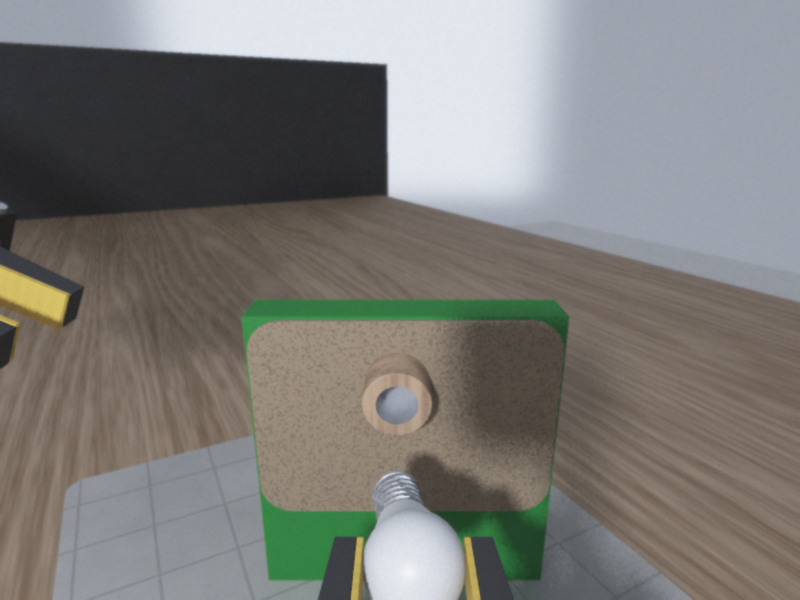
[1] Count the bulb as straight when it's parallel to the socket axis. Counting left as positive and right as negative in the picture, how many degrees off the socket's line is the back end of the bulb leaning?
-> -9.0°

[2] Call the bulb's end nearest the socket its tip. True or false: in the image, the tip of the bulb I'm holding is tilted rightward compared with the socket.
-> False

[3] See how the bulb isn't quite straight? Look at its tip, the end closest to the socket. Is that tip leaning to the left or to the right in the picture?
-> Left

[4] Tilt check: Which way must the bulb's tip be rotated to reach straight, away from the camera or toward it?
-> The tip must be rotated 3.4° toward the camera.

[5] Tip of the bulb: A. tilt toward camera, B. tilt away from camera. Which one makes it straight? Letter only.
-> A

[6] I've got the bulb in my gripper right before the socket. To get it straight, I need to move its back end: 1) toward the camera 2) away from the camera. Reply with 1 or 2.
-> 2

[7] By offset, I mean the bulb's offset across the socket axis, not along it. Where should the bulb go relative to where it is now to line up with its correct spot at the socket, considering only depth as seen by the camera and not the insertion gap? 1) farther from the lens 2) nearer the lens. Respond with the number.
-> 2
